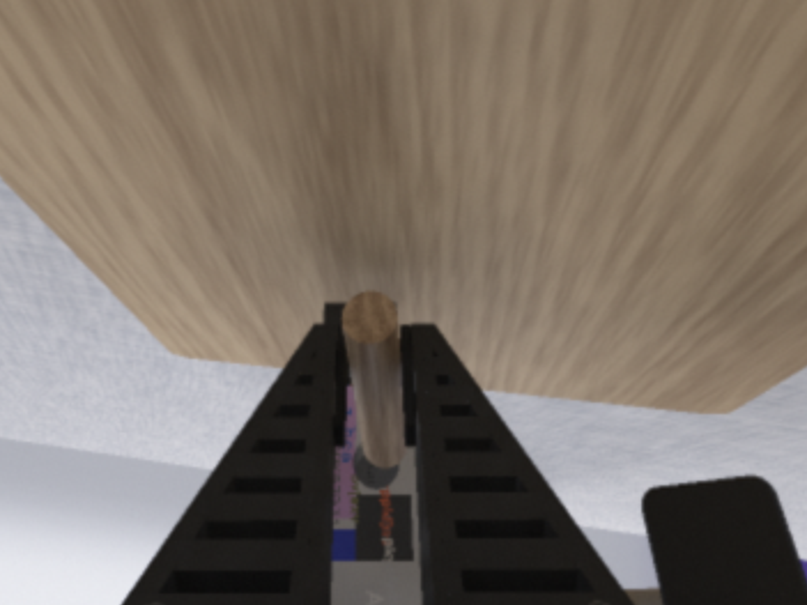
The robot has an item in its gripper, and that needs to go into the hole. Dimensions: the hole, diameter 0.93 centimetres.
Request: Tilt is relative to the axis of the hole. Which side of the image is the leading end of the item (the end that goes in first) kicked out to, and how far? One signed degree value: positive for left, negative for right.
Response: -4°
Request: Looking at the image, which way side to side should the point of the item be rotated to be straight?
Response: Left
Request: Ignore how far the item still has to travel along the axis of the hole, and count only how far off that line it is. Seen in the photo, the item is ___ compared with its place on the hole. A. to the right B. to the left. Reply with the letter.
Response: A
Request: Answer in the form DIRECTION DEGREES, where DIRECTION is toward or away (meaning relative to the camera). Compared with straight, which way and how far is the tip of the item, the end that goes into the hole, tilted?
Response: toward 6
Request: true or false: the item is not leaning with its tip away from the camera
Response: true
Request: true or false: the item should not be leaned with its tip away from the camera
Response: false
